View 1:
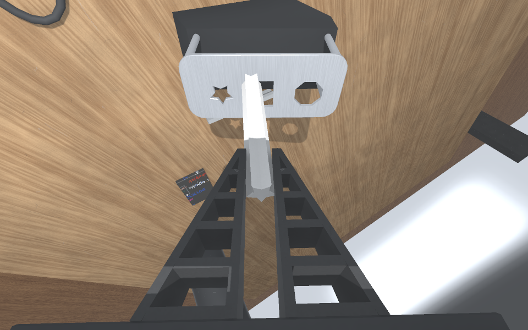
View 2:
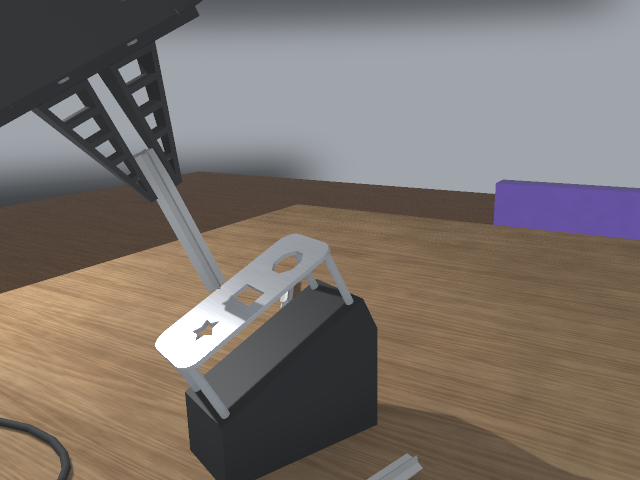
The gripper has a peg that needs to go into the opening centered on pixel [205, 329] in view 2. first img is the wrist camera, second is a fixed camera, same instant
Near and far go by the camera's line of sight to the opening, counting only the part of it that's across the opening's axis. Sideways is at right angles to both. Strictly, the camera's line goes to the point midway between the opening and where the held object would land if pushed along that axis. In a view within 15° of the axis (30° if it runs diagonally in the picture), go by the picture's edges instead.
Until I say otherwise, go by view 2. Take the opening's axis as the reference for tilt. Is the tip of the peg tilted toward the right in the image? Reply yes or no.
no
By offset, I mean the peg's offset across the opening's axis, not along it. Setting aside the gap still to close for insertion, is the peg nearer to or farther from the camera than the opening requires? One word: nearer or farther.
farther
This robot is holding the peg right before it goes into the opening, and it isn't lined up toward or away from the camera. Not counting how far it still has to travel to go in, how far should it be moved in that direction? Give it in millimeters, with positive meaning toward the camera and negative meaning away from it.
+19.0 mm
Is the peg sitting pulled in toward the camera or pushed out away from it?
Pushed out away from the camera, 19.0 mm.
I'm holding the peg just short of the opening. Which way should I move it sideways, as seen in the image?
Left.
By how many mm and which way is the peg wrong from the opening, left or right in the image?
17.6 mm right
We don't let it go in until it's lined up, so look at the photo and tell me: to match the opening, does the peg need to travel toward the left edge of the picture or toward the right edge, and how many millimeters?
Toward the left edge, 17.6 mm
